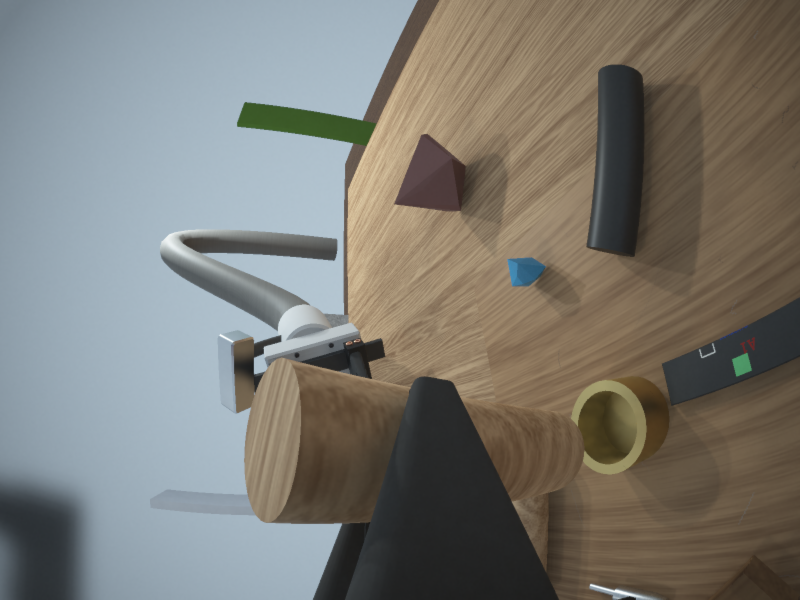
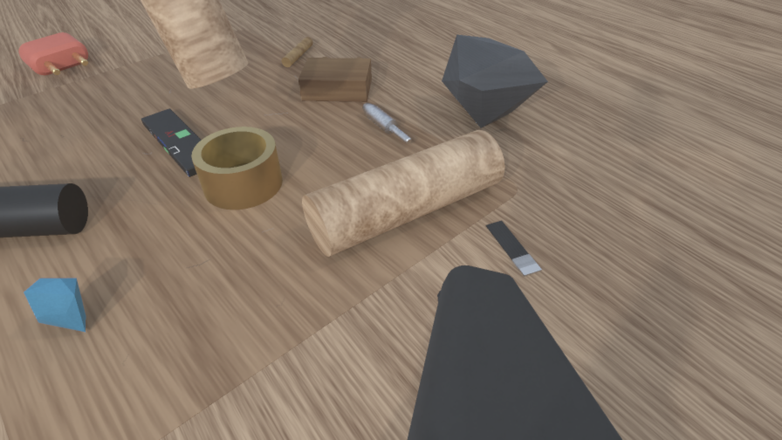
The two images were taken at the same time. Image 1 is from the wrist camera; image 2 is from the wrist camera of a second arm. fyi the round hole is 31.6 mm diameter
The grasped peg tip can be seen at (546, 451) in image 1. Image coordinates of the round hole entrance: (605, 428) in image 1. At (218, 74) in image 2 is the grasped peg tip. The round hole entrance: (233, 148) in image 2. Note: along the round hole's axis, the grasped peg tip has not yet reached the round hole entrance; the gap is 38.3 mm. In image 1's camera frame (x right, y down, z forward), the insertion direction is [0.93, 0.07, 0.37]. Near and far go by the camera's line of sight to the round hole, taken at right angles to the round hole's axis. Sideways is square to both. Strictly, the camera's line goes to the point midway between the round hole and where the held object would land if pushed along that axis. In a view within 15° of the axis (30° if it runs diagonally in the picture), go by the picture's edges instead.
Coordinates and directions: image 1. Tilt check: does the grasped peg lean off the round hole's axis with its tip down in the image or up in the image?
down
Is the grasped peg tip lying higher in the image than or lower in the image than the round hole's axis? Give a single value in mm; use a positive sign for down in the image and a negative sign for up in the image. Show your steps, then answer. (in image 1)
Tip at (546, 451), round hole at (605, 428)
Gap along the axis ≈ 38.3 mm
Pushed straight in, it lands at (608, 433)
Its miss has a component of 5.8 px down in the image
Scale that way ≈ 2.33 px/mm
Offset = 5.8 / 2.33 = 2.5 mm
Answer: 2.5
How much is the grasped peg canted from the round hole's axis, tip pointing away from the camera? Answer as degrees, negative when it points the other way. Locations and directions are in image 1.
19
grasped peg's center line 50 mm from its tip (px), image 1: (447, 454)
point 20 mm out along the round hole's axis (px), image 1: (576, 436)
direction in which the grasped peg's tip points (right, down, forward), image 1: [0.77, 0.30, 0.56]
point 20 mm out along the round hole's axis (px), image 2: (224, 113)
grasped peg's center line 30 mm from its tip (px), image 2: (183, 5)
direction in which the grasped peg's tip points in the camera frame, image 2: [0.30, 0.80, 0.51]
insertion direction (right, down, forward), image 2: [0.02, 0.74, 0.68]
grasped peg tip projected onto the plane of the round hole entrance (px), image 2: (237, 146)
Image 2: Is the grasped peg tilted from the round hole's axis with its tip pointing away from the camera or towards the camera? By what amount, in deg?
towards, 15°
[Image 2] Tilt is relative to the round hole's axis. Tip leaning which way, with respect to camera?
Toward the camera.
